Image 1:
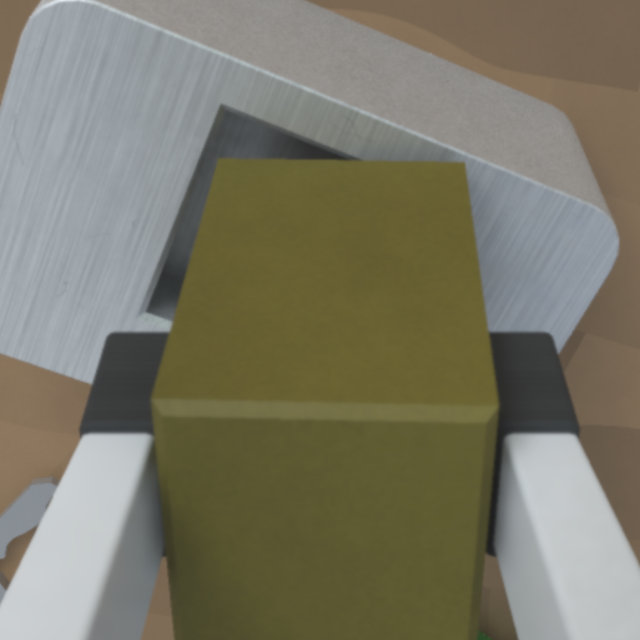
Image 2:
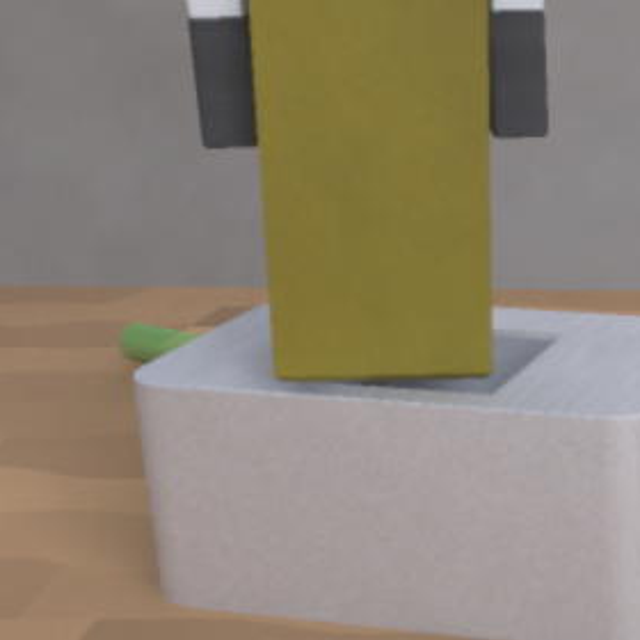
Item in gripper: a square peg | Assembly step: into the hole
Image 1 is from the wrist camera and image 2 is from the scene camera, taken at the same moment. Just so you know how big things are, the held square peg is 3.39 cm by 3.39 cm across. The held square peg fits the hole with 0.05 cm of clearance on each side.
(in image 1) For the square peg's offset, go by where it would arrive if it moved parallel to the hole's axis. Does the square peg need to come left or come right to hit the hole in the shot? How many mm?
Left, 6.7 mm

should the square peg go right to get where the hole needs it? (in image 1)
no

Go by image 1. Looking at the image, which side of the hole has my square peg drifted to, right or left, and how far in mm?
Right, 6.7 mm

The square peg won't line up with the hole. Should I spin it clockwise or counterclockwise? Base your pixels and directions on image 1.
Spin it 23° clockwise.

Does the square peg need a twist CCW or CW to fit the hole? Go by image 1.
It needs a 23° twist CW.

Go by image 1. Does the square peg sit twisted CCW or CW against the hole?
It sits twisted 23° CCW.

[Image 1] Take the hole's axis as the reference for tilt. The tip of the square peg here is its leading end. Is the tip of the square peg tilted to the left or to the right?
The tip is tilted to the right.
